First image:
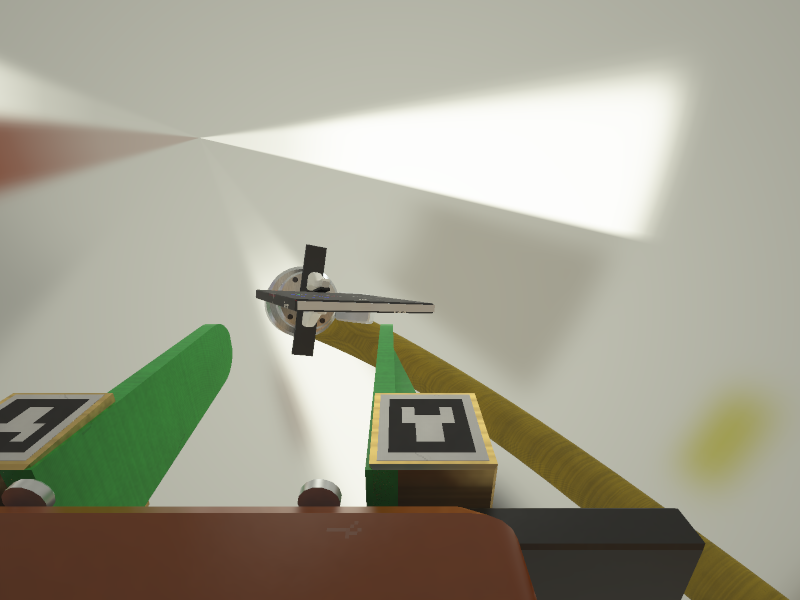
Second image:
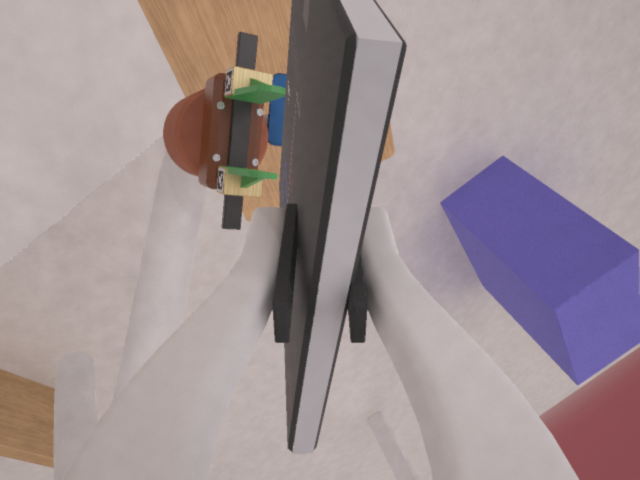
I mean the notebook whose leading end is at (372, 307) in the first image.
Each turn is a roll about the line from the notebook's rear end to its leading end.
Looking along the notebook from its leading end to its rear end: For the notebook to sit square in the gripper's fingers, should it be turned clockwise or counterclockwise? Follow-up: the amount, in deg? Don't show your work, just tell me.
7° clockwise
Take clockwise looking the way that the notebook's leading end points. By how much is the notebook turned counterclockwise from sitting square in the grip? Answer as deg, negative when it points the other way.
-7
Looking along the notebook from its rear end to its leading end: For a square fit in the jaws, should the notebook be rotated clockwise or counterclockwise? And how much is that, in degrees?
7° counterclockwise
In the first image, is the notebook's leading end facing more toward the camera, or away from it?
Toward
